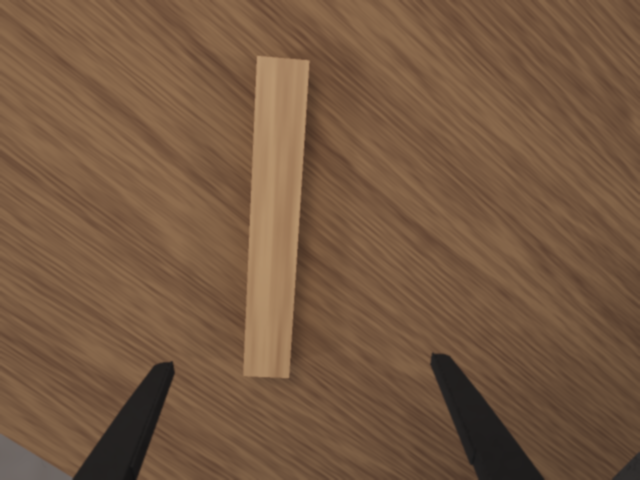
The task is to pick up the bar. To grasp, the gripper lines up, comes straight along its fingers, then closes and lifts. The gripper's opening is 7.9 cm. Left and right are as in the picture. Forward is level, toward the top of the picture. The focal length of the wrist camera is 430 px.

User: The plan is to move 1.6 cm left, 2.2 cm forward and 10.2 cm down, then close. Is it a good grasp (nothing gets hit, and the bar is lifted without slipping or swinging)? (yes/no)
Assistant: yes

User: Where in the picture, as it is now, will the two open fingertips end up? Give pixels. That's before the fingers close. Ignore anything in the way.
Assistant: (196, 236) and (346, 233)
